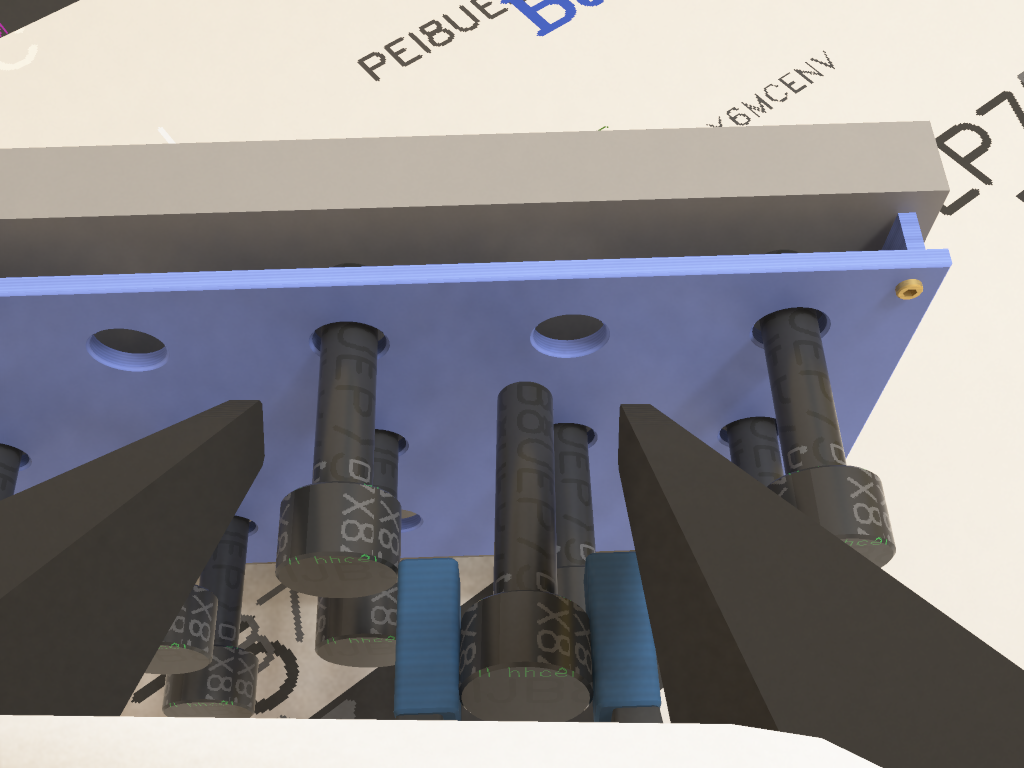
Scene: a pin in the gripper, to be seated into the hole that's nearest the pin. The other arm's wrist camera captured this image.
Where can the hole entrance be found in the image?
(570, 336)
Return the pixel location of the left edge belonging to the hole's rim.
(533, 338)
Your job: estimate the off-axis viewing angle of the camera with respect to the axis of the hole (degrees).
57.3 degrees
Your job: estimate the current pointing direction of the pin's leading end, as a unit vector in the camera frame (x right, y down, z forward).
[0.01, -0.73, 0.68]
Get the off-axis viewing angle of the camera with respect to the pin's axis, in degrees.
48.1 degrees
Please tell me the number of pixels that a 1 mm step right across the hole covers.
5.8
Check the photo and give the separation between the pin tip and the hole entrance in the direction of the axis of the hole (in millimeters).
8.5 mm
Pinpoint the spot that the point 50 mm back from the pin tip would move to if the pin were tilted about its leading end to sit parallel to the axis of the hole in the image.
(537, 689)
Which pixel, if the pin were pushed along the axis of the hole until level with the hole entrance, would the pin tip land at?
(523, 358)
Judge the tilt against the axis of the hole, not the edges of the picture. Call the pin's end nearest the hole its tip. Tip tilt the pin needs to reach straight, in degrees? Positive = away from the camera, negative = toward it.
-12.4°
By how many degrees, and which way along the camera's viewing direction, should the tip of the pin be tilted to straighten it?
12.4° toward the camera
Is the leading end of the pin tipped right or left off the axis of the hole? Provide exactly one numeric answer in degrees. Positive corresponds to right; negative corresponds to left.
1.5
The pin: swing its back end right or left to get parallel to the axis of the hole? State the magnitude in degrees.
Right, 1.5 degrees
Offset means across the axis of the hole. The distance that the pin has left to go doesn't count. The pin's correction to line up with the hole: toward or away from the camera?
Toward
